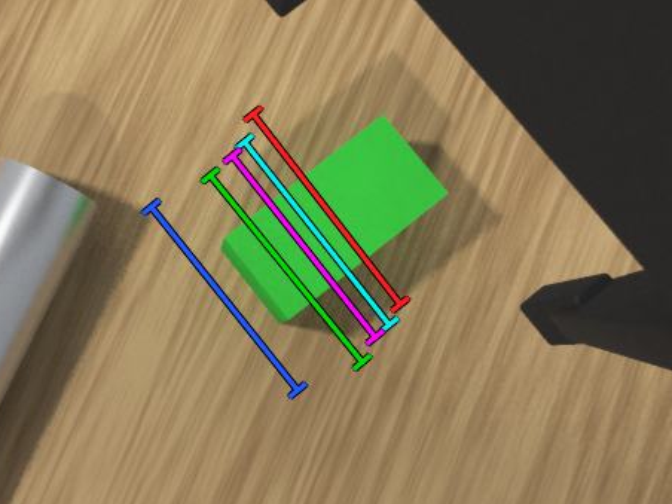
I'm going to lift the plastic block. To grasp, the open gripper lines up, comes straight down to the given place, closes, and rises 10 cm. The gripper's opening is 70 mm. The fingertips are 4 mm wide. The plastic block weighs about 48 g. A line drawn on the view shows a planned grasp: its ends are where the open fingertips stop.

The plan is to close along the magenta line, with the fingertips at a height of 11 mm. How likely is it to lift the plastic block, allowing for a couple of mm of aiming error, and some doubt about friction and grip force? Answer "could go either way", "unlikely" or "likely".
likely
